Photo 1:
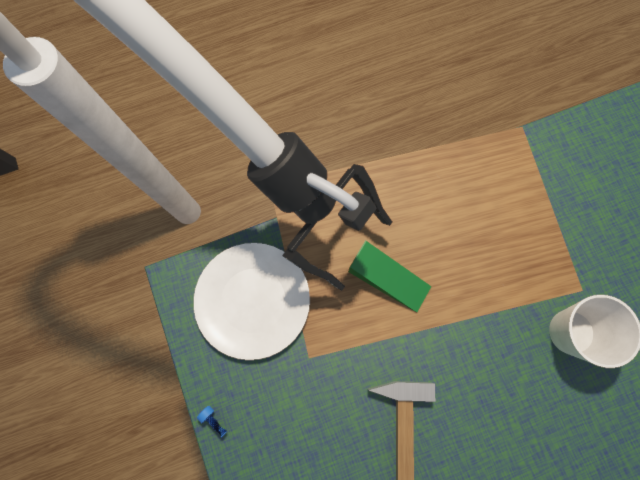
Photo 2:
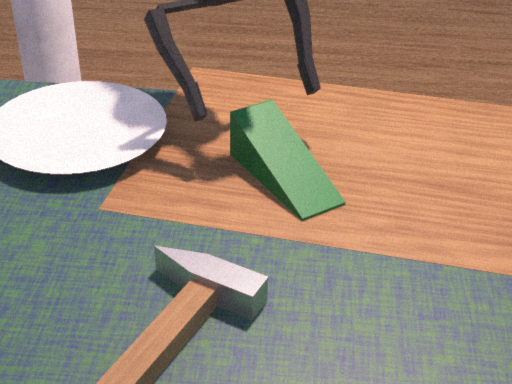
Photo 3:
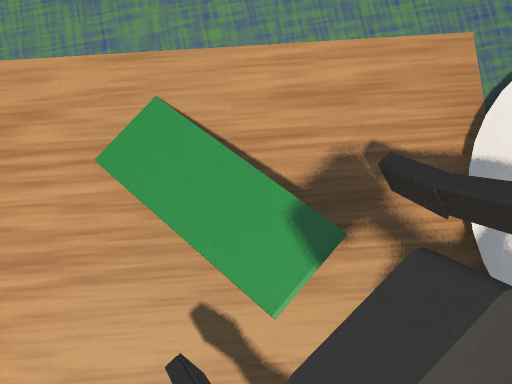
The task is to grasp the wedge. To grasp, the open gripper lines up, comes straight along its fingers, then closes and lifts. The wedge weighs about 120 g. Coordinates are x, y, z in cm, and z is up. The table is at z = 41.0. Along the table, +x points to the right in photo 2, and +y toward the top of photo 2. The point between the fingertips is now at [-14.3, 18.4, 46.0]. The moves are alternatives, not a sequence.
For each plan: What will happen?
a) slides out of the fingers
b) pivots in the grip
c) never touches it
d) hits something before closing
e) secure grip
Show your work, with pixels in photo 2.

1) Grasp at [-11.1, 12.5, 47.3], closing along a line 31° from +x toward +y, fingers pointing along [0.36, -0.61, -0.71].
Open fingertips: [243, 143] and [349, 111]
Their height above the table: 6.3 cm
Way in: clear.
Between the pads: nothing. They close 3.8 cm to the side of it.
Answer: c

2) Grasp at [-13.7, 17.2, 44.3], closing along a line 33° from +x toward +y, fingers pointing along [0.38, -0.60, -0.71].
Open fingertips: [214, 144] and [313, 113]
Their height above the table: 3.3 cm
Way in: clear.
The fingers overlap it by 2.5 cm from their tips.
Width at the pads: 4.4 cm
Once gripped, the pads press on it head-on.
Weight: about 120 g
Center of mass: [275, 154]
The pads can hold that.
Answer: e

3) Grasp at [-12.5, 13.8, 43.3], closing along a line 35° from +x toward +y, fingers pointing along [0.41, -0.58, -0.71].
Open fingertips: [229, 177] and [326, 140]
Their height above the table: 2.3 cm
Way in: clear.
The fingers overlap it by 2.5 cm from their tips.
Width at the pads: 4.4 cm
Once gripped, the pads press on it head-on.
Weight: about 120 g
Center of mass: [275, 154]
The pads can hold that.
Answer: e
